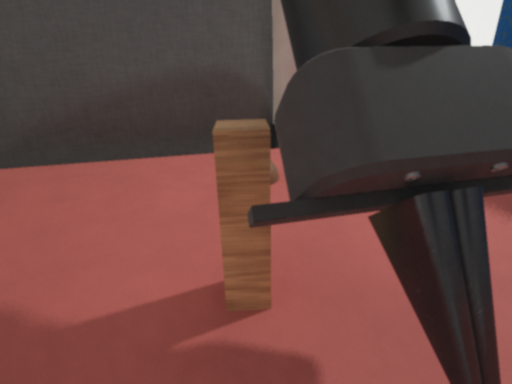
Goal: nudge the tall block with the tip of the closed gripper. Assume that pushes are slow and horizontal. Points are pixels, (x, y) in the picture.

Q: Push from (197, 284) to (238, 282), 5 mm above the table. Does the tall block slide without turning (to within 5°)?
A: No
